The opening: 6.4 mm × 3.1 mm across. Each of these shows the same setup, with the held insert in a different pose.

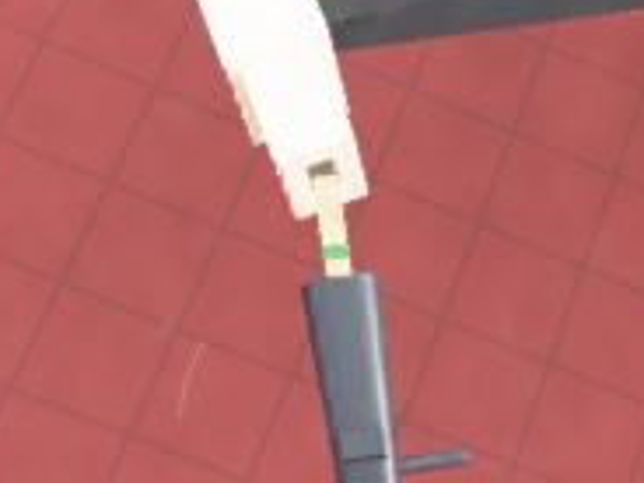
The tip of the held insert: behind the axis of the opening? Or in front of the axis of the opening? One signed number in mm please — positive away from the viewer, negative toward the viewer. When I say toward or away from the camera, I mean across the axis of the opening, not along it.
-4.0
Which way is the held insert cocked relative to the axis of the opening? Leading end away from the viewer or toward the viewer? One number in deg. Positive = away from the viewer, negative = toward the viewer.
-10
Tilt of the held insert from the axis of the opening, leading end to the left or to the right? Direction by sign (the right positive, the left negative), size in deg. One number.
13
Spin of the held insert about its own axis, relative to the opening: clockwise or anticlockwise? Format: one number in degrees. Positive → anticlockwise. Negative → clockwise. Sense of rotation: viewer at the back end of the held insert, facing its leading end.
-3
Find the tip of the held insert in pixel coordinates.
[326, 186]
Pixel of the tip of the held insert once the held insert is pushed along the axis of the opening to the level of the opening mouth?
[316, 159]

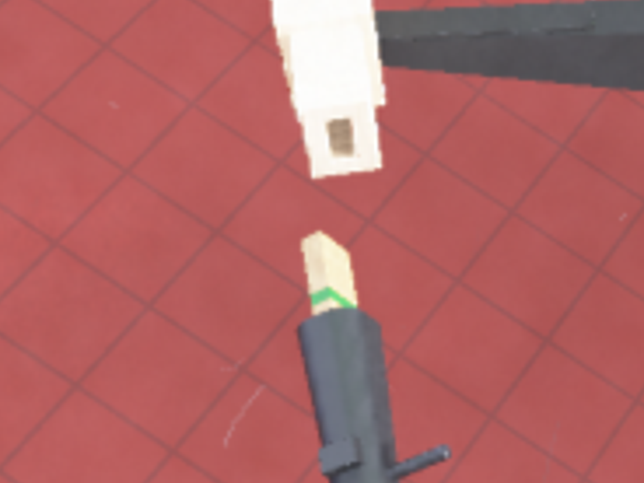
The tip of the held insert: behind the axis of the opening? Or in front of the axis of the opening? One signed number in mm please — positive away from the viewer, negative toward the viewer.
0.5
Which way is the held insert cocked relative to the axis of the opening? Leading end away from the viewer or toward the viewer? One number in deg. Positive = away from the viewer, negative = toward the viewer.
-6
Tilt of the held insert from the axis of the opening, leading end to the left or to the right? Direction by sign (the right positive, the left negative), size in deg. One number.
-3
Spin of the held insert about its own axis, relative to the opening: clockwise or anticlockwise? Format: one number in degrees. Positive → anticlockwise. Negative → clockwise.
27
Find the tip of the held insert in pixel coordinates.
[324, 245]
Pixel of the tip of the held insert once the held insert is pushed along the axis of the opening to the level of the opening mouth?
[314, 145]
